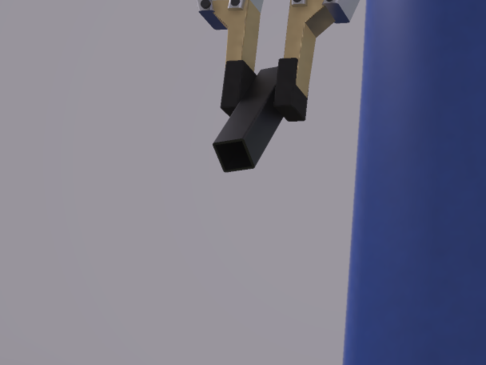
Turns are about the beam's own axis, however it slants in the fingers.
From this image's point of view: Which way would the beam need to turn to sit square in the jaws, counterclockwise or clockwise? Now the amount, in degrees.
7.7° clockwise
